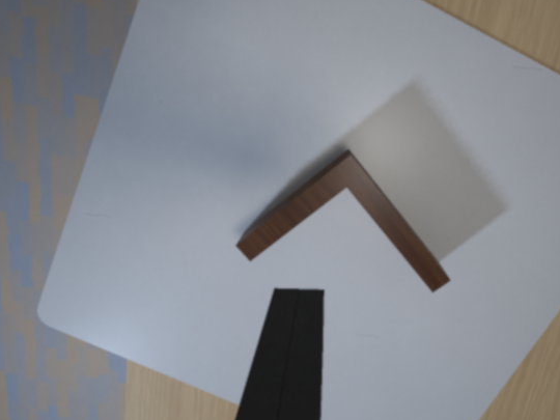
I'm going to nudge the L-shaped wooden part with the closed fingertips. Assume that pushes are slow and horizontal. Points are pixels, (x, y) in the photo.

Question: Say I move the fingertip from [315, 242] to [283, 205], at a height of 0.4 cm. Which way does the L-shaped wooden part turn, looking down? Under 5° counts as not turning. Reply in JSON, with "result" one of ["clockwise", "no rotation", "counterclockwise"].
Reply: {"result": "clockwise"}
